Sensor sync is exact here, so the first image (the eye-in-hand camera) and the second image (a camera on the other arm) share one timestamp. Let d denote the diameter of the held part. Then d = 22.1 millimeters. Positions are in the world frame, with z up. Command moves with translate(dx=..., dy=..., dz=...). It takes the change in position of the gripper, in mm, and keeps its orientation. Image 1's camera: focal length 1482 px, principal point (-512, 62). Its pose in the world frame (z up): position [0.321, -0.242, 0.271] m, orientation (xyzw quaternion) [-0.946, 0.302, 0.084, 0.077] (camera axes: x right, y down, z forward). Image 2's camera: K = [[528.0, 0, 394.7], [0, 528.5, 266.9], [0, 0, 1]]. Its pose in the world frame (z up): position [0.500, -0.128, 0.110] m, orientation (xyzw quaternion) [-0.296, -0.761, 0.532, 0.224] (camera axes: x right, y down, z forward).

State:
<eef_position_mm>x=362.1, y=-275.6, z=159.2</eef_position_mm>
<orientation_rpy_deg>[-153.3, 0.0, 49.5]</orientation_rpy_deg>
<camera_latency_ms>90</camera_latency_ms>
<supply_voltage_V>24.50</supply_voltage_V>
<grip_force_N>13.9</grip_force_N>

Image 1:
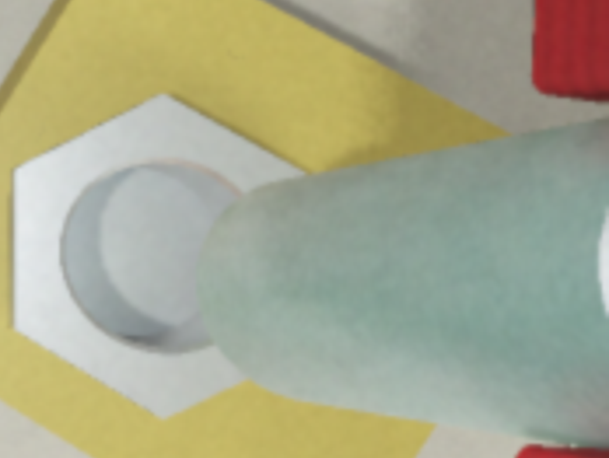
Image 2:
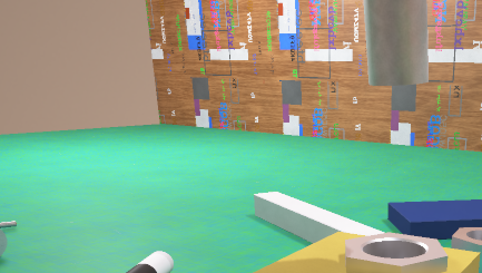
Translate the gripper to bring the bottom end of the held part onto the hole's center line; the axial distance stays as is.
translate(dx=1.0, dy=1.1, dz=0.0)
